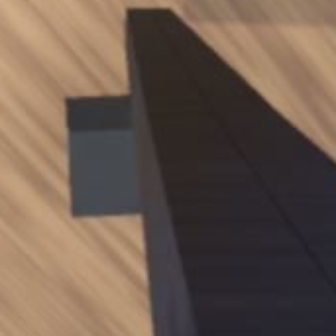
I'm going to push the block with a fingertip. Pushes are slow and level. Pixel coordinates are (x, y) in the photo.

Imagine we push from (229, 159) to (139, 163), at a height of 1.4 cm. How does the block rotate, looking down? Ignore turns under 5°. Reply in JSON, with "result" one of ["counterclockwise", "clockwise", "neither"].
{"result": "neither"}
